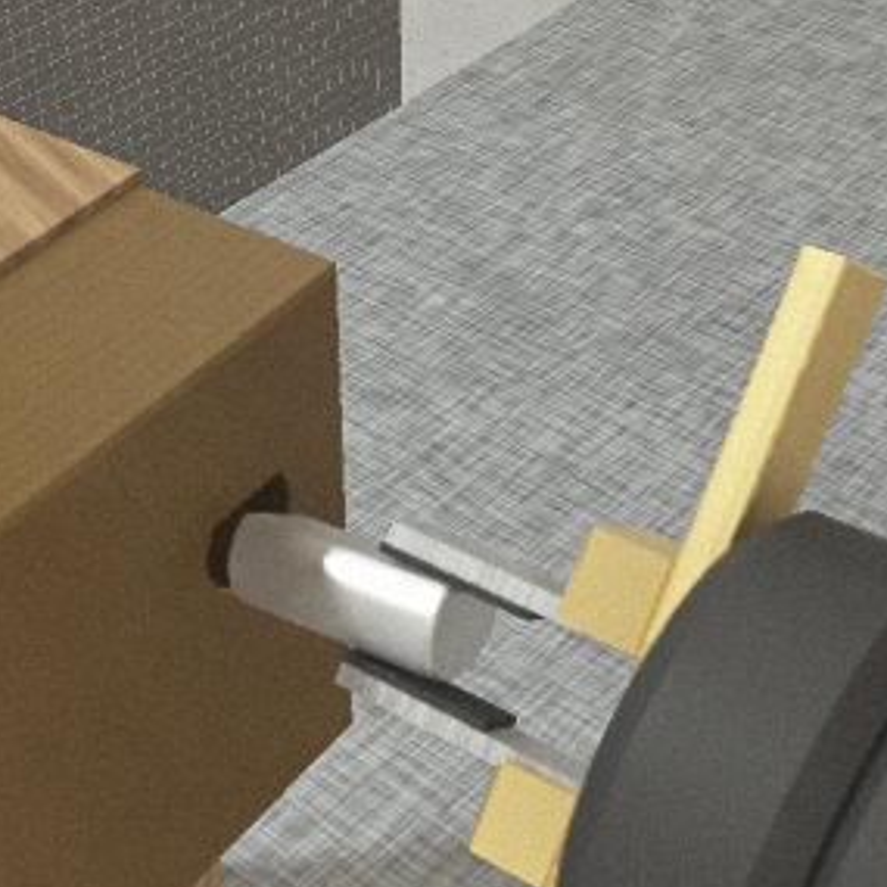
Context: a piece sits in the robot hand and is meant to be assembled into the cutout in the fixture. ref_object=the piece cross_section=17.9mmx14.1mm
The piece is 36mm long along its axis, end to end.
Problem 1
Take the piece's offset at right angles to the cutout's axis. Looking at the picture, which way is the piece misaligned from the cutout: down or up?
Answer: Down

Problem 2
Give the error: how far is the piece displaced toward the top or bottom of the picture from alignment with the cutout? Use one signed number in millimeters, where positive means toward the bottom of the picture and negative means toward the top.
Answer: +1.2 mm

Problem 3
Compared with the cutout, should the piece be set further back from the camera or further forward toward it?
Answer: Further back

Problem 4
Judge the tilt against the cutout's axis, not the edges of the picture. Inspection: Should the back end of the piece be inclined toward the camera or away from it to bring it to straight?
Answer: The back end should be inclined 5° away from the camera.

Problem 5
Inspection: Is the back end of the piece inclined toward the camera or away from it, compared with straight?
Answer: The back end is inclined 5° toward the camera.

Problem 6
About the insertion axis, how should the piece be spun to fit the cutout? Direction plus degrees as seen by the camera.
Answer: CCW 37°

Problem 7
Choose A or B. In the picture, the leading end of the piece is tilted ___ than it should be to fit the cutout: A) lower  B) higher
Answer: A
